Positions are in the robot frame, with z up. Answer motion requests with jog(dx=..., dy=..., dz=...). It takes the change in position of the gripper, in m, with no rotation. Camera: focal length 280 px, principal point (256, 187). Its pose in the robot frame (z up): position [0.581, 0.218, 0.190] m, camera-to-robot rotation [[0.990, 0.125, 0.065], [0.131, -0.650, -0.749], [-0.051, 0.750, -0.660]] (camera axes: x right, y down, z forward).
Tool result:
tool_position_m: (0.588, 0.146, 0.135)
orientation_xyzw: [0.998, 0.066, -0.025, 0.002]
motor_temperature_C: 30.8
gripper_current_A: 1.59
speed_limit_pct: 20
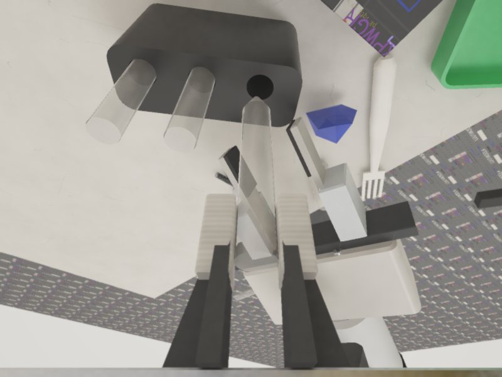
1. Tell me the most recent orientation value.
[0.998, 0.066, -0.025, 0.002]

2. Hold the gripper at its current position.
jog(dx=0.000, dy=0.000, dz=0.000)
